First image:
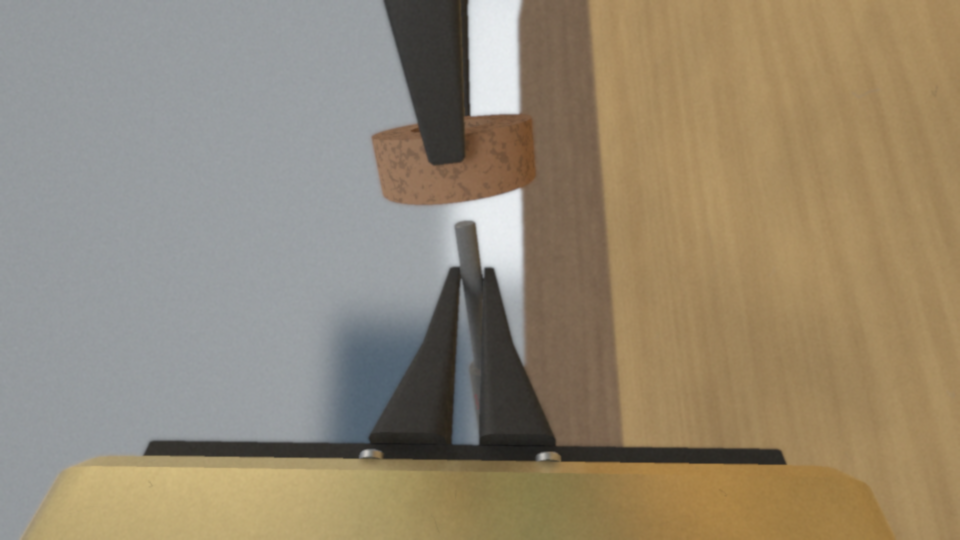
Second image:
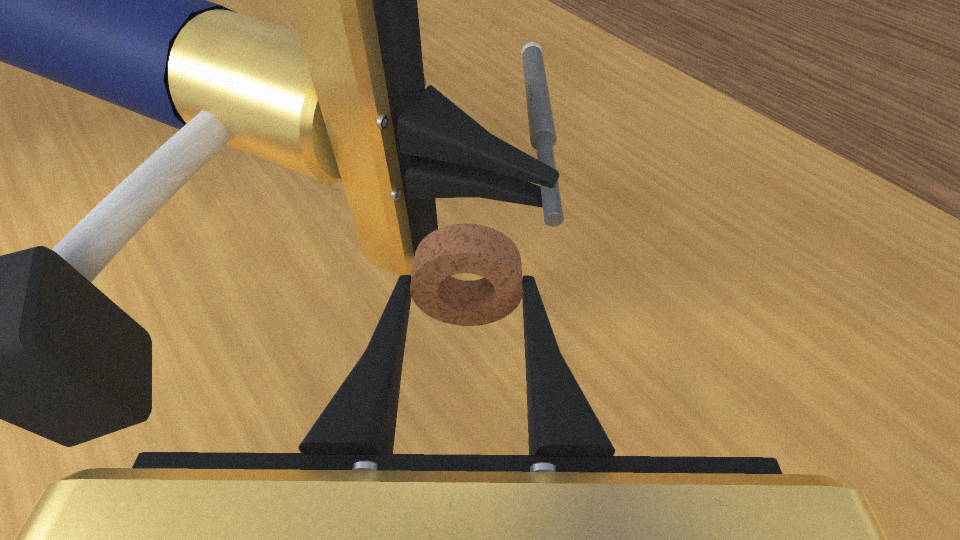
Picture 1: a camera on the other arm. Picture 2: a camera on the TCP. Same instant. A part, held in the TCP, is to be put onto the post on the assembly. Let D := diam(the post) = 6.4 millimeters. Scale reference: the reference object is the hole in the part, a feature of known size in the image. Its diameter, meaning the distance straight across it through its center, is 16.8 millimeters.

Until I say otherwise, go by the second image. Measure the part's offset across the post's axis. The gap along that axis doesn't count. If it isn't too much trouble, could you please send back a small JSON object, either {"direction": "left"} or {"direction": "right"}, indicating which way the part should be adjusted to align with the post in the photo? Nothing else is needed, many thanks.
{"direction": "right"}
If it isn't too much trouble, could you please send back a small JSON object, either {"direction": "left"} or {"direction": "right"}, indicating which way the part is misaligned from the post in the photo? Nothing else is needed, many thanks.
{"direction": "left"}
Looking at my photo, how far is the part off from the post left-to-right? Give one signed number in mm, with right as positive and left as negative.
-27.8 mm
